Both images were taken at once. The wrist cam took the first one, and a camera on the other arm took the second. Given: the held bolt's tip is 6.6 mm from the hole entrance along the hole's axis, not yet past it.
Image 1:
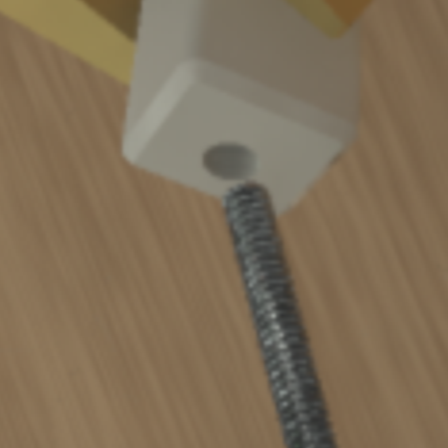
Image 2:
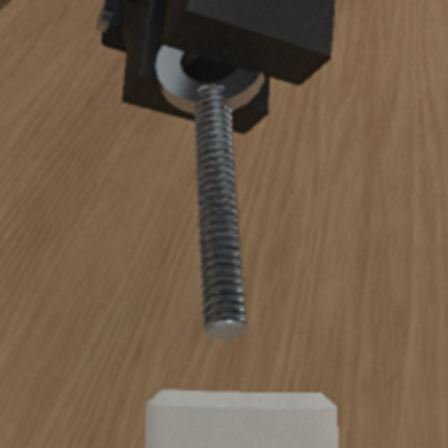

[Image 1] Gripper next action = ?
Swing the held bolt's back end 17 deg left, pivoting on its tip. Shift the held bolt 2 mm left and 3 mm away from the camera. Then slide it straight in.
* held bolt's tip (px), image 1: (244, 196)
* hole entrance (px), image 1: (231, 162)
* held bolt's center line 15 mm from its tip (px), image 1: (278, 322)
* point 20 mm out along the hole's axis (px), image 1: (214, 324)
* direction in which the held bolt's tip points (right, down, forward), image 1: [-0.24, -0.89, 0.40]
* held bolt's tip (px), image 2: (226, 332)
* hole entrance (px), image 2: (260, 392)
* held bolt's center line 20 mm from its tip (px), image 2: (216, 180)
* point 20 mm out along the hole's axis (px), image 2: (261, 214)
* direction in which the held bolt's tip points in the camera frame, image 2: [0.11, 0.73, -0.67]
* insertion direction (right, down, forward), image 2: [0.00, 0.89, -0.45]
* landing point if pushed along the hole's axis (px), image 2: (225, 391)
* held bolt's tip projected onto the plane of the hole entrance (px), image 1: (249, 143)

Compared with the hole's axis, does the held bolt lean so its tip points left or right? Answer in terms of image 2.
right

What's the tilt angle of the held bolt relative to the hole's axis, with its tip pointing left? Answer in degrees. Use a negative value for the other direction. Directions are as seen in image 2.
-5

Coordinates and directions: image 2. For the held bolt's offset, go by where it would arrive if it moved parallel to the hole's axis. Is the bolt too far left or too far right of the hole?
left
